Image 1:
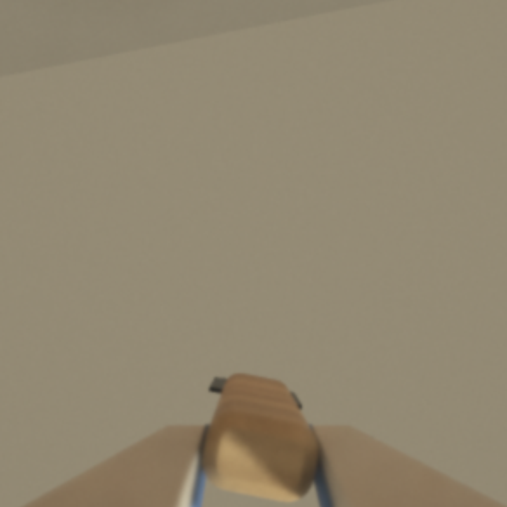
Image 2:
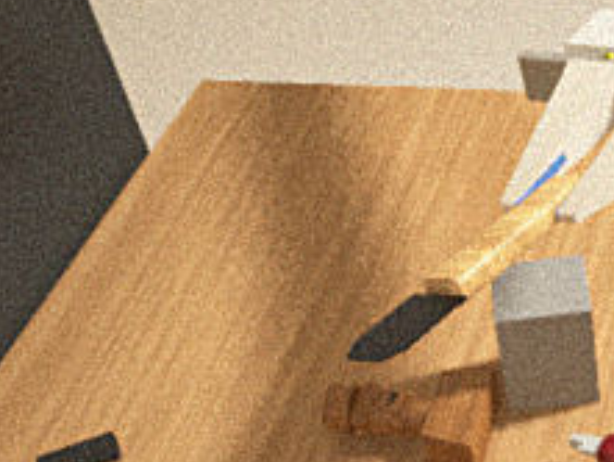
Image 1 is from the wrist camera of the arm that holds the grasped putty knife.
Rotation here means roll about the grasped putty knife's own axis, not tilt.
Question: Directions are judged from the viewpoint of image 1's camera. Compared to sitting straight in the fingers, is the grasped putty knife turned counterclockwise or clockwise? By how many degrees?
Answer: Clockwise, 11°
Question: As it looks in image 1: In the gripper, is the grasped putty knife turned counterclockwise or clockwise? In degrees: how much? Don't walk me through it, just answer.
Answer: Clockwise, 11°
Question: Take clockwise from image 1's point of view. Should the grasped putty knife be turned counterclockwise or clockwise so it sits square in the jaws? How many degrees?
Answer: Counterclockwise, 11°
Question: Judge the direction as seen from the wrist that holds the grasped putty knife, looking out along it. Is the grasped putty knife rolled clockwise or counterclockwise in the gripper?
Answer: Clockwise
